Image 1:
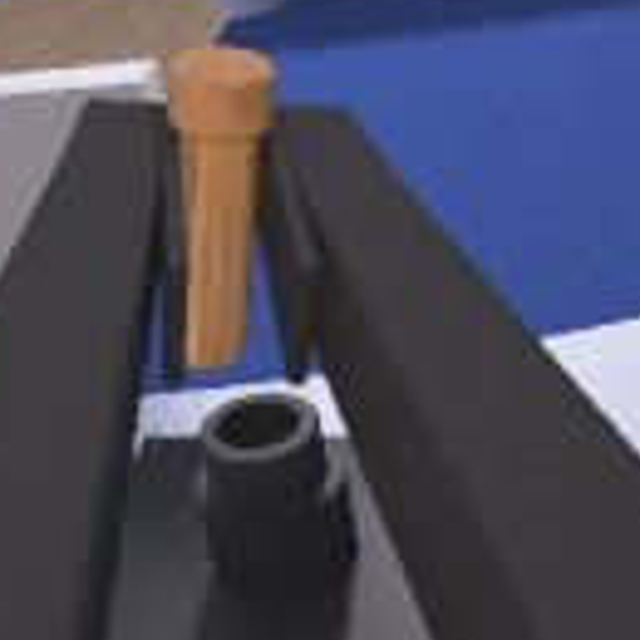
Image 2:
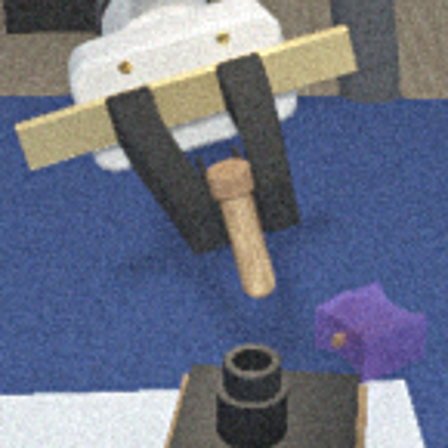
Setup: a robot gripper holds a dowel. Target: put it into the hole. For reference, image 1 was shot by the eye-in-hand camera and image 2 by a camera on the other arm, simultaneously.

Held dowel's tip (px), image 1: [206, 364]
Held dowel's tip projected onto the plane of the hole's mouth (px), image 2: [261, 342]
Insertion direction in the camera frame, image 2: [0.06, 0.86, 0.51]

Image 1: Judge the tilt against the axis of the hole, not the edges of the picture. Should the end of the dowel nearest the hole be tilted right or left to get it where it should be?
right

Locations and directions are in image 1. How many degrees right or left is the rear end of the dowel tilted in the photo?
12° right.

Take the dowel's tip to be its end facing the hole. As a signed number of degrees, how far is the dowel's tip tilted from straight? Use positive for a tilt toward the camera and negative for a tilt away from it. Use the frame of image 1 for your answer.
-5°

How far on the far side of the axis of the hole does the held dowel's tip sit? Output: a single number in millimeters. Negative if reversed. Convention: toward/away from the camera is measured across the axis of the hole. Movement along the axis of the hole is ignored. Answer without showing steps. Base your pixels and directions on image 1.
-7

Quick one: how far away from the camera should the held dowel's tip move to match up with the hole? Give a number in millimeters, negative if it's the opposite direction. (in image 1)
7
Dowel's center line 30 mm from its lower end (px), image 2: [233, 192]
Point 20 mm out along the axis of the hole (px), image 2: [252, 294]
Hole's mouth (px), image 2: [252, 360]
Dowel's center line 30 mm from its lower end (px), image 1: [219, 125]
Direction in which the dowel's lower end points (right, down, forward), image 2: [0.29, 0.85, 0.44]
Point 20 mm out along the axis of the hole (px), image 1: [229, 288]
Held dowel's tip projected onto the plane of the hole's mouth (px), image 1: [229, 464]
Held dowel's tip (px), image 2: [262, 295]
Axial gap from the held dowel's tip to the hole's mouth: 15 mm
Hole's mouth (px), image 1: [258, 424]

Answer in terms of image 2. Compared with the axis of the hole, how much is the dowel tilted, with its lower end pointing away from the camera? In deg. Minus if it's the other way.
-2
